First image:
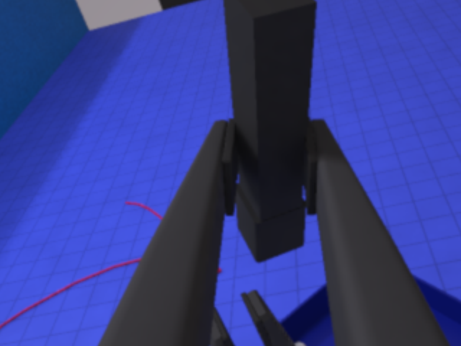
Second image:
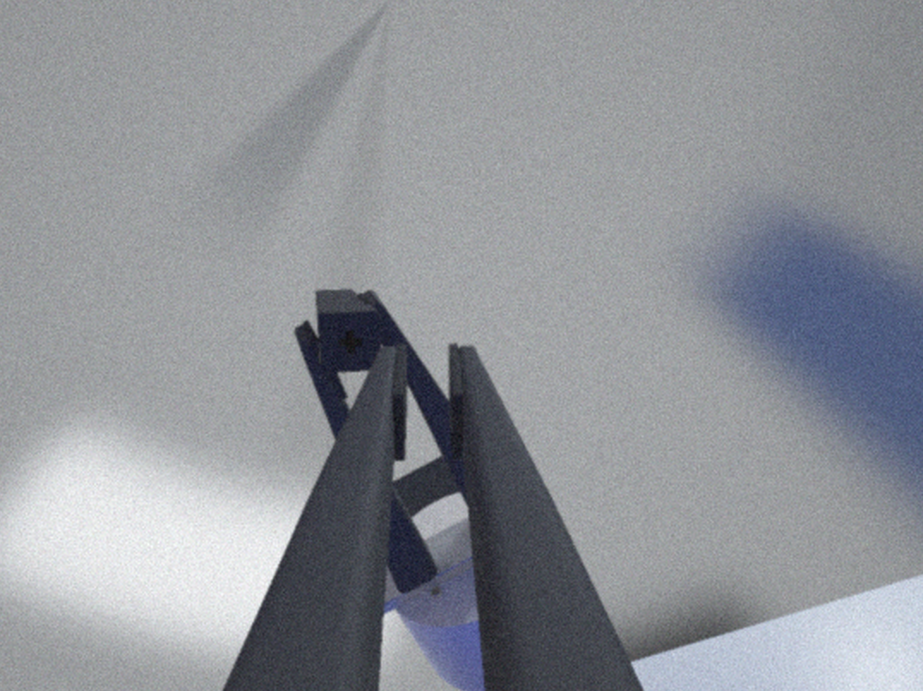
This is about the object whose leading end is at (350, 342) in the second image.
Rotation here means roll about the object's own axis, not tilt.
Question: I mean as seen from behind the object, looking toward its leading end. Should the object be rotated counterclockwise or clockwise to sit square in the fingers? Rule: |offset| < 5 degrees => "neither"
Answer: clockwise
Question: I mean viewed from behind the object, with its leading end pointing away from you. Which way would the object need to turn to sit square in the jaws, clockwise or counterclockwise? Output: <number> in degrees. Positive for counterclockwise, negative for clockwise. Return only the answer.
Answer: -24
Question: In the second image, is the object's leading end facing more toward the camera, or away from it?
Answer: toward
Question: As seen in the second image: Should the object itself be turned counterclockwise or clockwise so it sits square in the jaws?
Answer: counterclockwise
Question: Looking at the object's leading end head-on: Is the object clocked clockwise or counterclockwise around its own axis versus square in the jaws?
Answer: clockwise
